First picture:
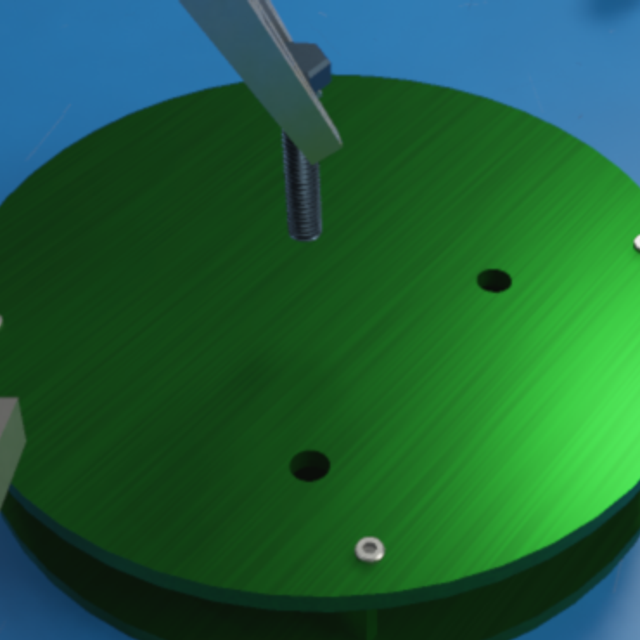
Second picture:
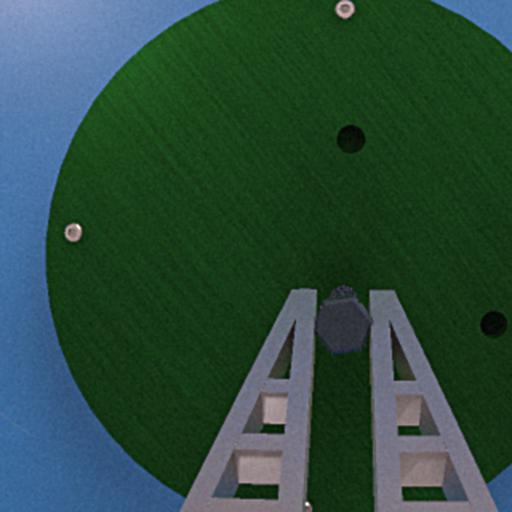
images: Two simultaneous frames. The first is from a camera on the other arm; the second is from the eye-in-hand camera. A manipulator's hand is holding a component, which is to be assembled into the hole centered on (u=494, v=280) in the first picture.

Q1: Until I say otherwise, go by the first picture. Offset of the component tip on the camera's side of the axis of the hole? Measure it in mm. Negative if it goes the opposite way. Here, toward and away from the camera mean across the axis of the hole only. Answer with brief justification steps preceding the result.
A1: Tip at (304, 231), hole at (494, 280)
Gap along the axis ≈ 18.0 mm
Pushed straight in, it lands at (308, 307)
Its miss has a component of 33.6 px towards the camera
Scale that way ≈ 3.61 px/mm
Offset = 33.6 / 3.61 = 9.3 mm
So: 9.3

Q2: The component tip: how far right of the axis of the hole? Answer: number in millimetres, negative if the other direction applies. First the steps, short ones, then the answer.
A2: Tip at (304, 231), hole at (494, 280)
Gap along the axis ≈ 18.0 mm
Pushed straight in, it lands at (308, 307)
Its miss has a component of 184.9 px left
Scale that way ≈ 5.3 px/mm
Offset = 184.9 / 5.3 = 34.9 mm
So: -34.9
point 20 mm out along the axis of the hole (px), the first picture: (503, 195)
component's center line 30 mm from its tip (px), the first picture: (297, 80)
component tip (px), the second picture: (343, 299)
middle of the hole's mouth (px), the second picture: (350, 139)
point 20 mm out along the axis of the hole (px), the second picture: (352, 131)
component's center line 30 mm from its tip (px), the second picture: (343, 322)
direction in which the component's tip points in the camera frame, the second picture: [-0.01, -0.18, 0.98]
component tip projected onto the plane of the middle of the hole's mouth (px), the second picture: (343, 288)

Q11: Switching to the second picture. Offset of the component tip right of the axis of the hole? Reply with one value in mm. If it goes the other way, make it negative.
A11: -1.9
